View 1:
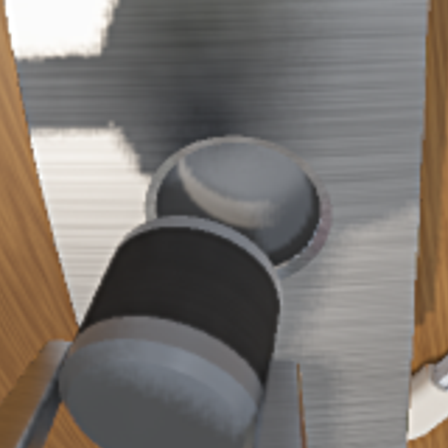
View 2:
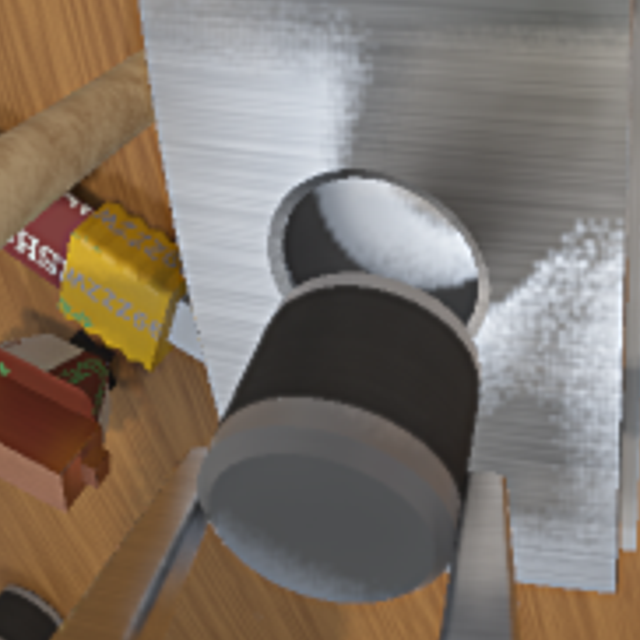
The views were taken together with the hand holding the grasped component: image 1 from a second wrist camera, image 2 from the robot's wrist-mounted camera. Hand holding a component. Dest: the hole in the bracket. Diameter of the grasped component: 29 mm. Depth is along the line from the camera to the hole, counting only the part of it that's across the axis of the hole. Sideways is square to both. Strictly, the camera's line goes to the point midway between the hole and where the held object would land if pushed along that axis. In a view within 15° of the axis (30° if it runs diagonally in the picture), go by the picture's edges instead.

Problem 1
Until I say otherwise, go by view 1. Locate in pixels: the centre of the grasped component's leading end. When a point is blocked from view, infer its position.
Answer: (197, 278)
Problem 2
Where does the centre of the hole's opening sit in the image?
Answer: (237, 216)
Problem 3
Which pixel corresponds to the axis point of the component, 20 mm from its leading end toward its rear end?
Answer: (172, 361)
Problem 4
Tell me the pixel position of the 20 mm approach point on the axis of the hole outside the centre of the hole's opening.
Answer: (234, 286)
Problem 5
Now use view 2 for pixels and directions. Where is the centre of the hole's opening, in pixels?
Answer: (374, 275)
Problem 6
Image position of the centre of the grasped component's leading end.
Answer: (375, 354)
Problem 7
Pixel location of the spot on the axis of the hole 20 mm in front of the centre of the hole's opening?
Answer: (326, 353)
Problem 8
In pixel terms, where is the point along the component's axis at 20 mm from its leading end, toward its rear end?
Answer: (342, 458)
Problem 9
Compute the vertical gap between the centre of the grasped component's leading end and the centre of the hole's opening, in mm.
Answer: 18 mm
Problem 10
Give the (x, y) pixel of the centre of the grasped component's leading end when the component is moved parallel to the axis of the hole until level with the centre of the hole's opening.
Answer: (414, 282)
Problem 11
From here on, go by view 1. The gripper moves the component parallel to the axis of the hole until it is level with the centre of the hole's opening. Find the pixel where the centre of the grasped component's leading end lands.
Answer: (204, 216)
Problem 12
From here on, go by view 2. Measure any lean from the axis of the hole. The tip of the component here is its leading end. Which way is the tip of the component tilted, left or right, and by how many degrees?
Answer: Left, 7 degrees
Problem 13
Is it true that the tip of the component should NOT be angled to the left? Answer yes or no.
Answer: yes
